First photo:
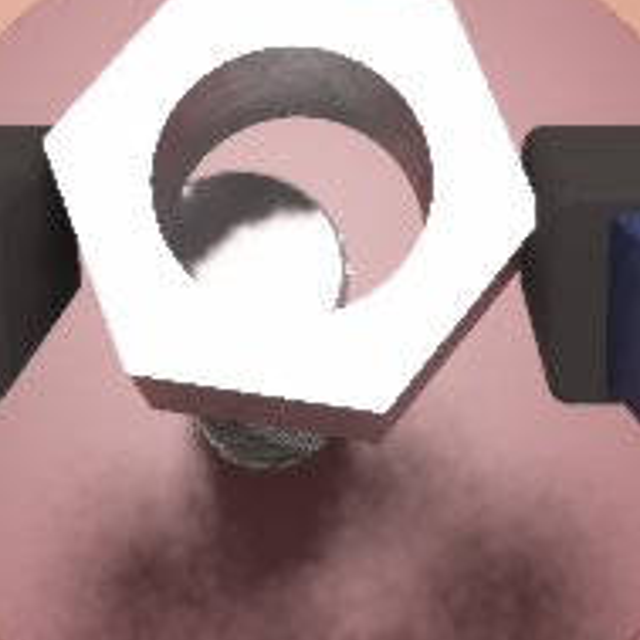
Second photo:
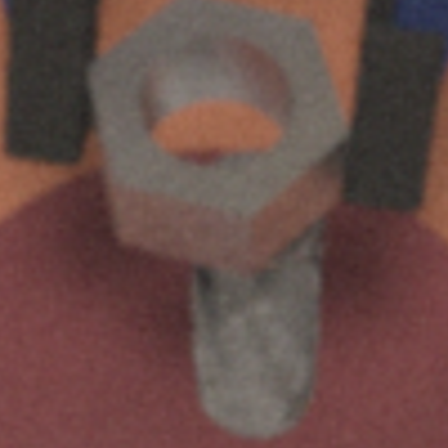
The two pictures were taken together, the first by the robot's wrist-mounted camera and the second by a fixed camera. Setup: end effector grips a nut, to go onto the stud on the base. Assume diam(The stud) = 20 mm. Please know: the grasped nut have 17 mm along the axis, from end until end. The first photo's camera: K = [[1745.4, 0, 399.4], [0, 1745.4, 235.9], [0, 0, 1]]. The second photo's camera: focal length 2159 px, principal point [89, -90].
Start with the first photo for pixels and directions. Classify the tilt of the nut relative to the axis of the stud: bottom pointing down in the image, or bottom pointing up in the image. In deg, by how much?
0°
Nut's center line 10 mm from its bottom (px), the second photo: [216, 126]
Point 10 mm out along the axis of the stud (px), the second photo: [256, 171]
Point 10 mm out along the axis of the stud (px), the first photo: [231, 241]
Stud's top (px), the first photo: [238, 269]
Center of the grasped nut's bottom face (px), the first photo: [298, 236]
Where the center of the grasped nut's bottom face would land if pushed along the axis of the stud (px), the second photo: [218, 201]
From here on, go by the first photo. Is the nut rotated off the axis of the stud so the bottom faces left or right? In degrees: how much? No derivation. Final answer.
0°
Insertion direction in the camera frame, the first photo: [-0.03, 0.26, 0.97]
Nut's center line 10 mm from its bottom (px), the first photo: [294, 204]
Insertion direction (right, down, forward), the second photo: [0.06, 0.59, 0.80]
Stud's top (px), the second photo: [256, 205]
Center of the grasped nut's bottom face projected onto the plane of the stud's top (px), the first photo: [301, 269]
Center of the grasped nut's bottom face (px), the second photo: [217, 163]
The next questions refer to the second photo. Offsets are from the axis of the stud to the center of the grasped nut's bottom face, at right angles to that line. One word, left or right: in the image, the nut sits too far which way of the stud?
left
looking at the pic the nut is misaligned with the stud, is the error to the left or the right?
to the left
